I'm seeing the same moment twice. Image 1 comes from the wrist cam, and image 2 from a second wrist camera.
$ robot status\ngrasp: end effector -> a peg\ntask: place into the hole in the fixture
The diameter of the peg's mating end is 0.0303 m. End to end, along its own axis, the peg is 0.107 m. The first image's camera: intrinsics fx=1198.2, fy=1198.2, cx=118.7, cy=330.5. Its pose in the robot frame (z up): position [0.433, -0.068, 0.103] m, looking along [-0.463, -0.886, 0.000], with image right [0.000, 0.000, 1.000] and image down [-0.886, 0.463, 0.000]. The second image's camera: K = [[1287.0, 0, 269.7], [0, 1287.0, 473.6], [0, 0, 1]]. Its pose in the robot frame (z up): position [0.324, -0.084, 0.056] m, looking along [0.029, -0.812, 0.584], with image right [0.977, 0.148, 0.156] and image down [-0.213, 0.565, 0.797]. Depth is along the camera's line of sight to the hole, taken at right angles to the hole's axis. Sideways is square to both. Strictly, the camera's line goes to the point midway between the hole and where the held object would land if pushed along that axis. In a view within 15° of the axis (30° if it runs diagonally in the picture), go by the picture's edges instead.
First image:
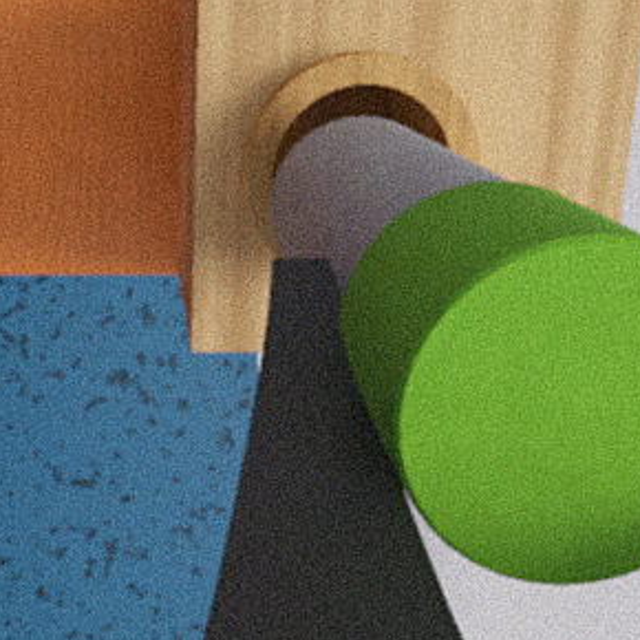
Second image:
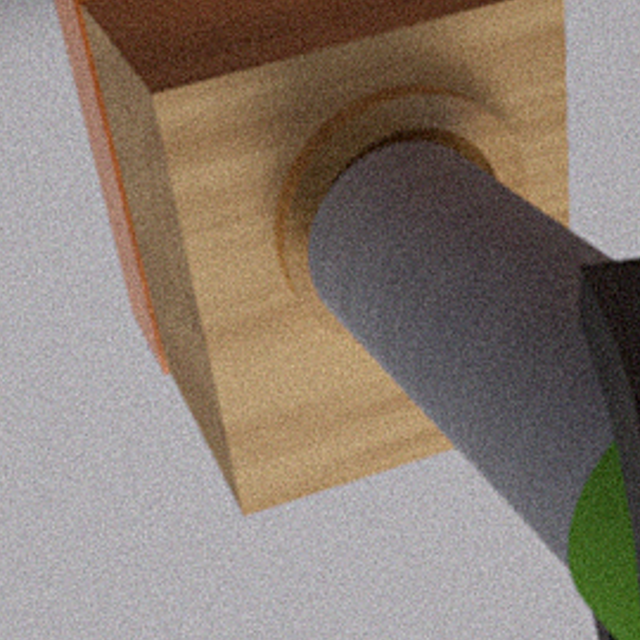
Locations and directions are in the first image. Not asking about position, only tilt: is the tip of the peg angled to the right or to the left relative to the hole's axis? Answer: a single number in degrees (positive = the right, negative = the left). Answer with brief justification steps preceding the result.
Tip at (356, 203)
50 mm back along its center line: (425, 270)
If it were straight, that would be at (426, 285)
The difference has a component of 2.3 px to the left
At about 7.54 px/mm, that's 2.3 / 7.54 = 0.3 mm
Its back end leans asin(0.3 / 50) = 0° that way
=> 0
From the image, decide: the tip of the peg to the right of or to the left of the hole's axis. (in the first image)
Left
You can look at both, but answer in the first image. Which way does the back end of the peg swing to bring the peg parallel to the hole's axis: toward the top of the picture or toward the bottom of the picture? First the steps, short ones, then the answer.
Tip at (356, 203)
50 mm back along its center line: (425, 270)
If it were straight, that would be at (426, 285)
The difference has a component of 15.1 px toward the top of the picture
At about 7.28 px/mm, that's 15.1 / 7.28 = 2.1 mm
Its back end leans asin(2.1 / 50) = 2° that way, so its tip points toward the bottom of the picture
=> Down
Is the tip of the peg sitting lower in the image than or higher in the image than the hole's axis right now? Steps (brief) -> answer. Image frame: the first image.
Tip at (356, 203), hole at (362, 174)
Gap along the axis ≈ 4.9 mm
Pushed straight in, it lands at (350, 197)
Its miss has a component of 23.4 px toward the bottom of the picture
Scale that way ≈ 5.63 px/mm
Offset = 23.4 / 5.63 = 4.2 mm
=> Lower
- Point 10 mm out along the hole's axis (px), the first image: (373, 185)
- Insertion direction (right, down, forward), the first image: [0.00, -0.32, 0.95]
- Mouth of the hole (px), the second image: (409, 226)
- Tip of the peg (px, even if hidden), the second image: (395, 235)
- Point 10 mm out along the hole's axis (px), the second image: (435, 251)
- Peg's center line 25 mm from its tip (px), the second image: (471, 301)
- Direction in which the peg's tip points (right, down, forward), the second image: [-0.34, -0.51, 0.79]
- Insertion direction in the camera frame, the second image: [-0.30, -0.52, 0.80]
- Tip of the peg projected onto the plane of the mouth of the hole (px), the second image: (384, 223)
